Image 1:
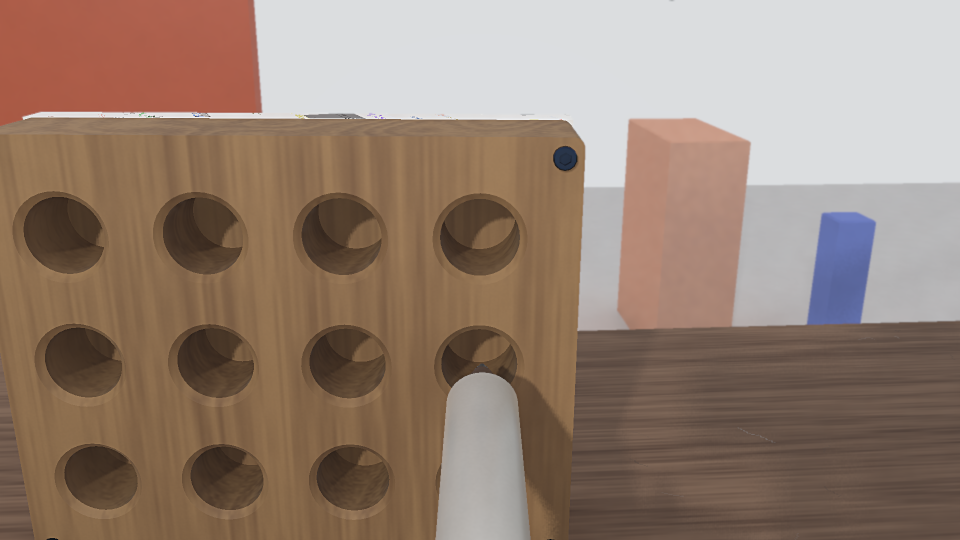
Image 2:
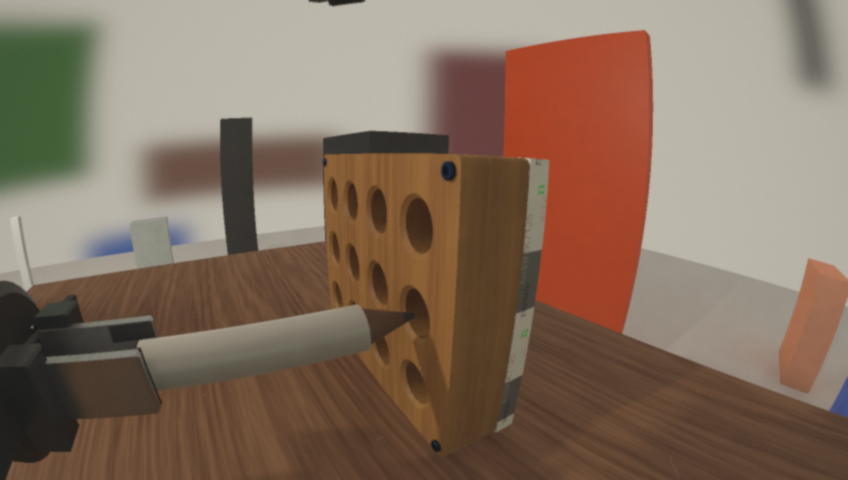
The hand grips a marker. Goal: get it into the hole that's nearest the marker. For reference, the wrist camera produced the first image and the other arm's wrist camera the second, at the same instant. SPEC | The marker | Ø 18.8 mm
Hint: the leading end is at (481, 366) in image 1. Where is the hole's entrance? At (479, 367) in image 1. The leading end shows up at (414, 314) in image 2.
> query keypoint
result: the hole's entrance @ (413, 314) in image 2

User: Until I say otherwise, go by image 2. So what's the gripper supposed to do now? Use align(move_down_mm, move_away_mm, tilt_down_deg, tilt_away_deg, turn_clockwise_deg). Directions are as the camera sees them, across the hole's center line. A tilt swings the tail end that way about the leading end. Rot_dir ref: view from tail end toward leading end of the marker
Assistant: align(-0.1, 0.9, 0, 0, 0)
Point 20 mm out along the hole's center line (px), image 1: (479, 398)
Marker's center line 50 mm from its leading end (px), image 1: (482, 457)
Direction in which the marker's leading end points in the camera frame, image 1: [0.00, -0.31, 0.95]
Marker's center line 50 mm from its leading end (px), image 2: (297, 341)
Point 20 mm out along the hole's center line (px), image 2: (370, 325)
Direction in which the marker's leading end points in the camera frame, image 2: [0.85, -0.11, 0.52]
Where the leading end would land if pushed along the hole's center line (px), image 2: (414, 314)
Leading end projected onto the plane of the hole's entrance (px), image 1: (481, 366)

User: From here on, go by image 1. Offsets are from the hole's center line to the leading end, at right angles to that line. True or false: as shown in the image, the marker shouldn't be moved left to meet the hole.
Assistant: False

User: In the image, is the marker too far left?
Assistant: No
